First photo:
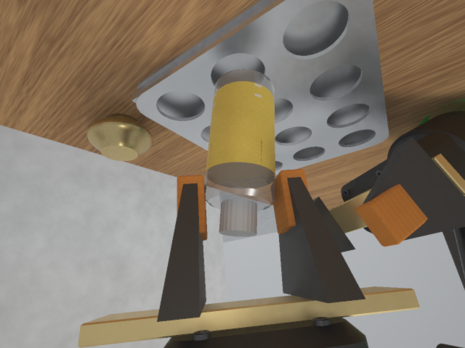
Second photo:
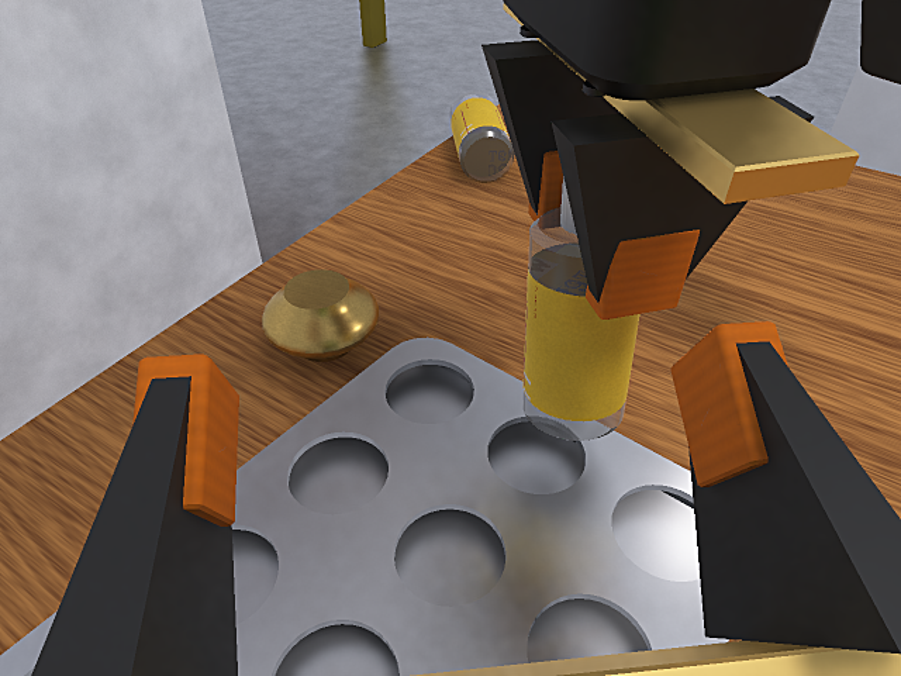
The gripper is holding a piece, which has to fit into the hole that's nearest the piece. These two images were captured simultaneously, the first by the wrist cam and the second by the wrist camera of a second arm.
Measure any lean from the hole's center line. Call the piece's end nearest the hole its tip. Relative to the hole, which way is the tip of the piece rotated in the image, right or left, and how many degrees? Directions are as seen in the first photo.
Right, 8 degrees
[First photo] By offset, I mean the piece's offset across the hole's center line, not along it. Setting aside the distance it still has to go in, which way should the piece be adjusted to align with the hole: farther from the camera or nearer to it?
Farther
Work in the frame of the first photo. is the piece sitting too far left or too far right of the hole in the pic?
too far right
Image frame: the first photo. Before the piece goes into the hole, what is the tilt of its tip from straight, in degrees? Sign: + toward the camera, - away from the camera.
-2°
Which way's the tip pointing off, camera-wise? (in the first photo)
Away from the camera.
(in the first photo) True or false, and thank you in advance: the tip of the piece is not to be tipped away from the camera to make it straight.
True
